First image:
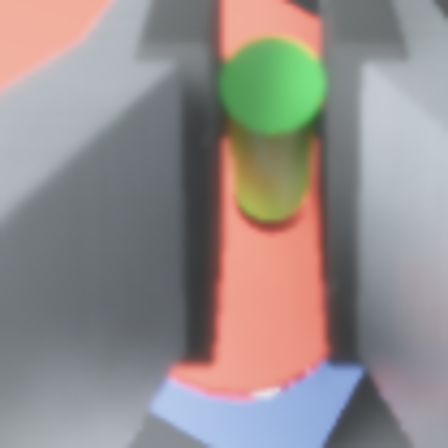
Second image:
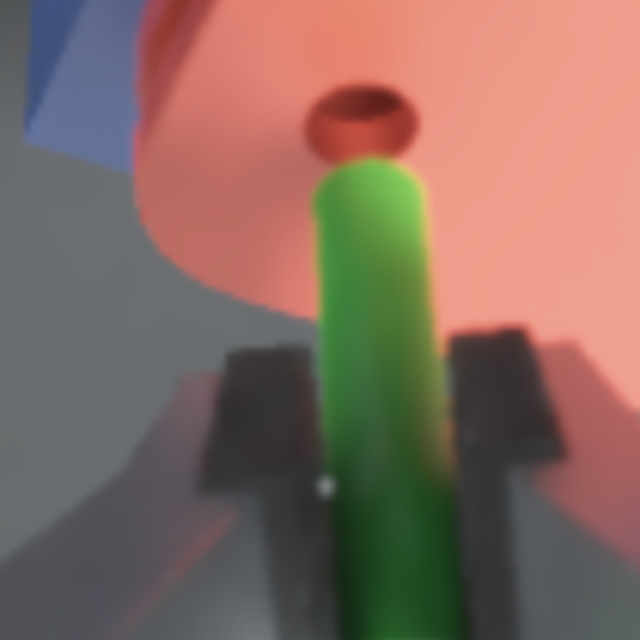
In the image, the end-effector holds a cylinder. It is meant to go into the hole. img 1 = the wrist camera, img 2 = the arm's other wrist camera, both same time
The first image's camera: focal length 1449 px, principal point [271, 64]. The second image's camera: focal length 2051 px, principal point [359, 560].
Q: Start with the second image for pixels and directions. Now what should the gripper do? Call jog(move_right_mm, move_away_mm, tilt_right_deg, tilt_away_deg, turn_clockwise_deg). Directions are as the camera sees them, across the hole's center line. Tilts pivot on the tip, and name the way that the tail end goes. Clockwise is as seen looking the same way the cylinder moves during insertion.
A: jog(-0.1, 0.0, 0, 0, 0)
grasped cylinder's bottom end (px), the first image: [271, 182]
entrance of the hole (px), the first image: [272, 195]
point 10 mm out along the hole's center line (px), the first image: [272, 178]
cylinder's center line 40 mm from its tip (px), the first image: [271, 89]
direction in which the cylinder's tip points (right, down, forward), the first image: [0.00, 0.27, 0.96]
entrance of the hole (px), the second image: [361, 127]
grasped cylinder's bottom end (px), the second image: [368, 201]
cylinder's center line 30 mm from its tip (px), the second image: [394, 528]
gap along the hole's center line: 8.0 mm
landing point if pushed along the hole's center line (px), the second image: [362, 127]
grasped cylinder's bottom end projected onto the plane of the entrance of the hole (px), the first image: [271, 195]
